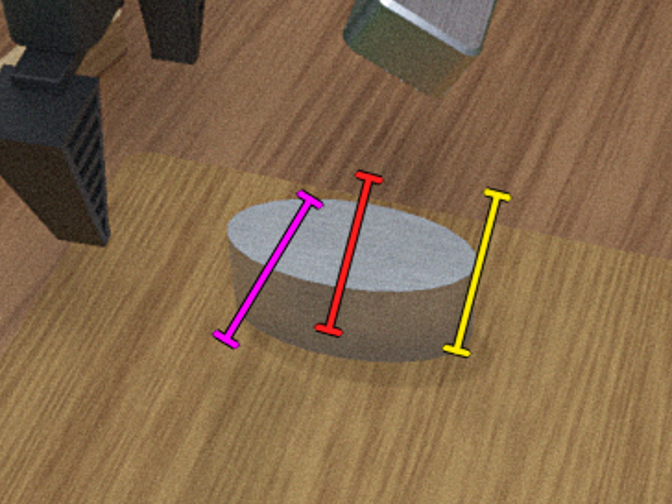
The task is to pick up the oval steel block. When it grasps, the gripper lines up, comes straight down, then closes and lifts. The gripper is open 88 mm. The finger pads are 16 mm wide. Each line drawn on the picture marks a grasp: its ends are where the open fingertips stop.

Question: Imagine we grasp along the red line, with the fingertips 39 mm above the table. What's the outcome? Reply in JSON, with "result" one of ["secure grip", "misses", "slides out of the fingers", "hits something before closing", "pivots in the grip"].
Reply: {"result": "secure grip"}
